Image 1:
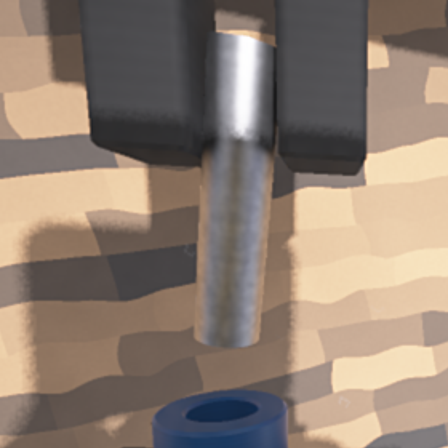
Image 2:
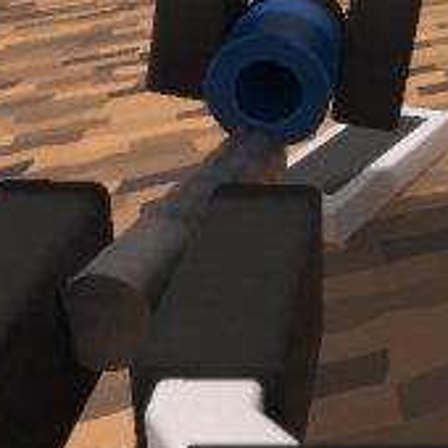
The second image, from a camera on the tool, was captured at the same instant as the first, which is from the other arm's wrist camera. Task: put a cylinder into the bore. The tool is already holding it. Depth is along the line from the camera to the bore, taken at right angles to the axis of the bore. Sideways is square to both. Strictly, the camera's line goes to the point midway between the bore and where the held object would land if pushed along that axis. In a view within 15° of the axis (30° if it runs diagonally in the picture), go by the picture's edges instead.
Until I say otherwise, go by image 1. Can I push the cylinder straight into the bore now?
No. Tilt the cylinder's tail end 5 deg left and 9 deg farther from the camera, pivoting on its tip. Move the cylinder 1 mm left and 4 mm closer to the camera. Then guide it straight in.
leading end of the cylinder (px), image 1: (227, 336)
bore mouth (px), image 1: (222, 408)
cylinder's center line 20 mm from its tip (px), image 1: (237, 172)
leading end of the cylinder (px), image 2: (254, 157)
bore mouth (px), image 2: (267, 94)
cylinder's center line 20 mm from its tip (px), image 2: (180, 238)
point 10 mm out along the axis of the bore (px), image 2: (250, 132)
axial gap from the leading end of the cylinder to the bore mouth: 8 mm
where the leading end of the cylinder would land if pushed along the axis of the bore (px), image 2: (267, 125)
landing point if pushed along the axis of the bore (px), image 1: (229, 397)
